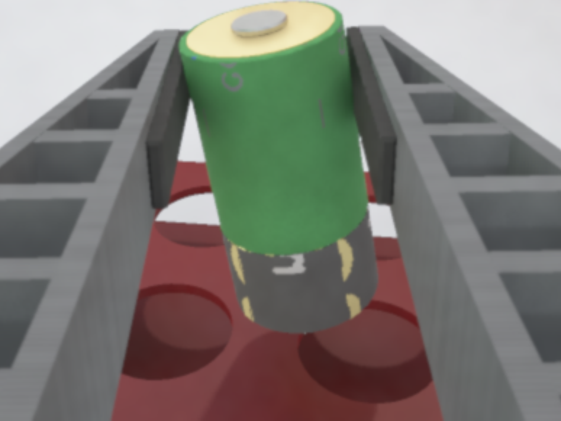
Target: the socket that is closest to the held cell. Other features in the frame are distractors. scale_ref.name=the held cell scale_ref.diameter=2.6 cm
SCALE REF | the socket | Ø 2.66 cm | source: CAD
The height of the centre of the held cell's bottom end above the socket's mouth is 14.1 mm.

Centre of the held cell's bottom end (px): (306, 283)
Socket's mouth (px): (368, 346)
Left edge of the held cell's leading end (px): (237, 287)
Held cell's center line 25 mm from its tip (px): (285, 164)
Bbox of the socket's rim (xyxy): [297, 299, 440, 403]
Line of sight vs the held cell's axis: 51.4°
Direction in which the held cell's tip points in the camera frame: [0.17, 0.91, 0.38]
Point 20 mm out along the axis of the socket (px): (372, 259)
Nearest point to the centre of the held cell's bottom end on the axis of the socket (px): (370, 286)
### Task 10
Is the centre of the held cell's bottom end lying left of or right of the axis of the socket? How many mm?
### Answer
11.5 mm left
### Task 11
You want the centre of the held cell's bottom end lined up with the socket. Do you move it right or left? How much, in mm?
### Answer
11.5 mm right
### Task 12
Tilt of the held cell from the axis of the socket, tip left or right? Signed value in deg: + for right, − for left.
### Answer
8.6
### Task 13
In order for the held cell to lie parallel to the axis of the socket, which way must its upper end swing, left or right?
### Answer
Right
